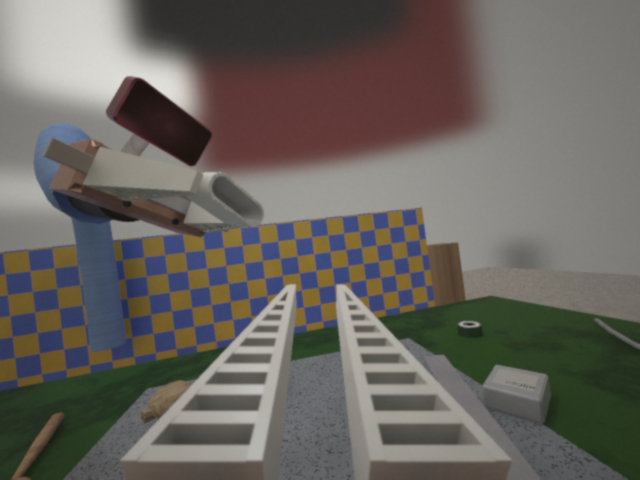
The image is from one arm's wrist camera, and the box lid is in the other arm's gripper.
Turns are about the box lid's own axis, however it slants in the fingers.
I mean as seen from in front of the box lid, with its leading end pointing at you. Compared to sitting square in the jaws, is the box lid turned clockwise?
yes

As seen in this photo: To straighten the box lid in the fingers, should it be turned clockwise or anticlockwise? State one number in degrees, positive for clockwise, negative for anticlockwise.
-9

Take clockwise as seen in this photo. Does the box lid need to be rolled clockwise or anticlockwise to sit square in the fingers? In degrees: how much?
anticlockwise, 9°
